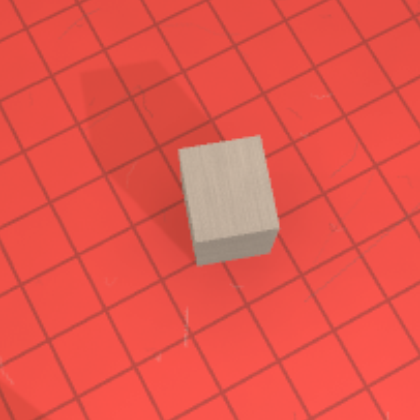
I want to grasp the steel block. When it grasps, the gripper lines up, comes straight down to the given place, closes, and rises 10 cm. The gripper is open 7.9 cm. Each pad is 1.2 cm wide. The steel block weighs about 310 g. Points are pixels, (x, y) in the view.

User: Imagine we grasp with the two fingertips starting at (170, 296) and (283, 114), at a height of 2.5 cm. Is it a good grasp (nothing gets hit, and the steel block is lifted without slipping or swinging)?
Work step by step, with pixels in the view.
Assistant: Way in: clear.
The fingers overlap it by 1.6 cm from their tips.
Width at the pads: 4.3 cm
Once gripped, the pads press on it head-on.
Weight: about 310 g
Center of mass: (226, 204), 0.1 cm horizontally from the middle of where it's gripped
The pads can hold that.
Answer: Yes
